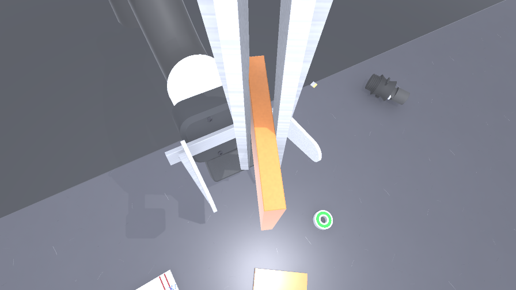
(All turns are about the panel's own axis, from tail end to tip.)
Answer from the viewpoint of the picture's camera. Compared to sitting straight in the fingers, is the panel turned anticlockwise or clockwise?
Anticlockwise
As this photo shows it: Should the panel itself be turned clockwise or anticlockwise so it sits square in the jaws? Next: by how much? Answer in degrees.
8 degrees clockwise
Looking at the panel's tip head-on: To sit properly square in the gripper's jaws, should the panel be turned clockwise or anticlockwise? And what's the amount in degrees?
8 degrees anticlockwise
